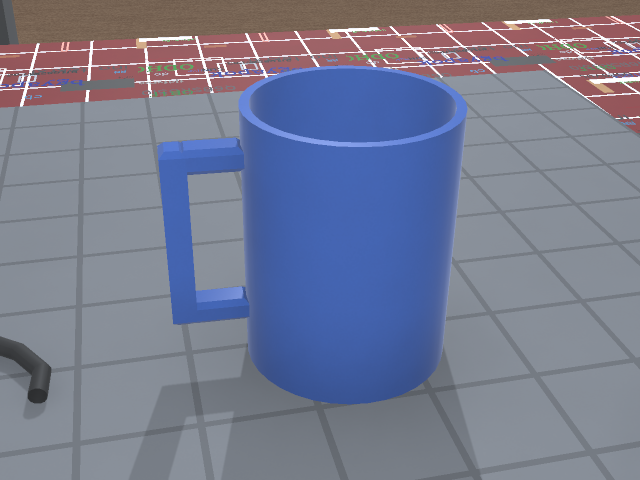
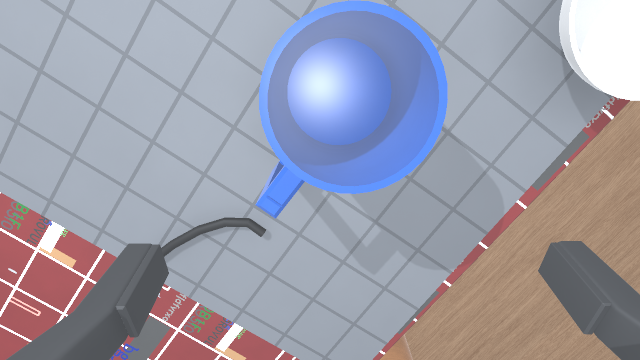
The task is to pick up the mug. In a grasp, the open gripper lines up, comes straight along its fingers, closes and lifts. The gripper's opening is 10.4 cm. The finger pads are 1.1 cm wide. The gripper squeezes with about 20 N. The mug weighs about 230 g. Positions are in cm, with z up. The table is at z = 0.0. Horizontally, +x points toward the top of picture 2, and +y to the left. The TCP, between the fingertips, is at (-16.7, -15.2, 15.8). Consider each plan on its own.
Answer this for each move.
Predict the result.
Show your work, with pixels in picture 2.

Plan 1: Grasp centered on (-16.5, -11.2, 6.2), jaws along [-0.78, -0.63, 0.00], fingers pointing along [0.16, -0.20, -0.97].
Open fingertips: (194, 87) and (323, 233)
Their height above the table: 6.2 cm
Way in: clear.
The fingers overlap it by 2.6 cm from their tips.
Width at the pads: 1.2 cm
Once gripped, the pads press on it head-on.
Weight: about 230 g
Center of mass: (336, 106)
The pads can hold that.
Answer: It's held firmly, and lifts cleanly.

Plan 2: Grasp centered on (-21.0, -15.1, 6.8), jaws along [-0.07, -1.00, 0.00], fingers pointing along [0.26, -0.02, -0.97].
Open fingertips: (241, 239) and (426, 251)
Their height above the table: 6.8 cm
Way in: clear.
Between the pads: nothing. They close 1.7 cm to the side of it.
Answer: The fingers miss it, and close on air.

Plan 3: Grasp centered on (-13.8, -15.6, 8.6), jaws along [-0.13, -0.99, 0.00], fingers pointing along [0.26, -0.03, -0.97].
Open fingertips: (232, 104) and (461, 133)
Their height above the table: 8.6 cm
Way in: clear.
The fingers overlap it by 1.5 cm from their tips.
Width at the pads: 7.5 cm
Once gripped, the pads press on it about 10° from head-on.
Weight: about 230 g
Center of mass: (336, 106)
The pads can hold that.
Answer: It's held firmly, and lifts cleanly.

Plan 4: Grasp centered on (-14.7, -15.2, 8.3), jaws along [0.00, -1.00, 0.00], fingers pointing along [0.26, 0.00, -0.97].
Open fingertips: (227, 138) and (450, 137)
Their height above the table: 8.3 cm
Way in: clear.
The fingers overlap it by 1.9 cm from their tips.
Width at the pads: 7.0 cm
Once gripped, the pads press on it about 20° from head-on.
Weight: about 230 g
Center of mass: (336, 106)
The pads can hold that.
Answer: It's held firmly, and lifts cleanly.

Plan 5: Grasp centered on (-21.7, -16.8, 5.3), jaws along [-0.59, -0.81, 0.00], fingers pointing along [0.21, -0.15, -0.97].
Open fingertips: (289, 196) and (425, 288)
Their height above the table: 5.3 cm
Way in: a finger hits the mug at (276, 217).
Answer: A finger hits the mug on the way in.

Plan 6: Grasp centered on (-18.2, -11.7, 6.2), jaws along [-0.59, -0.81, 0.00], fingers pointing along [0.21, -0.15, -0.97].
Open fingertips: (189, 139) and (346, 245)
Their height above the table: 6.2 cm
Way in: clear.
The fingers overlap it by 2.2 cm from their tips.
Width at the pads: 1.1 cm
Once gripped, the pads press on it head-on.
Weight: about 230 g
Center of mass: (336, 106)
The pads can hold that.
Answer: It's held firmly, and lifts cleanly.

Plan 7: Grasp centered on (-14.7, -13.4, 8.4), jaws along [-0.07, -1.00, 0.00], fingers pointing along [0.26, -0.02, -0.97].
Open fingertips: (186, 130) and (411, 146)
Their height above the table: 8.4 cm
Way in: a finger hits the mug at (419, 161).
Answer: A finger hits the mug on the way in.
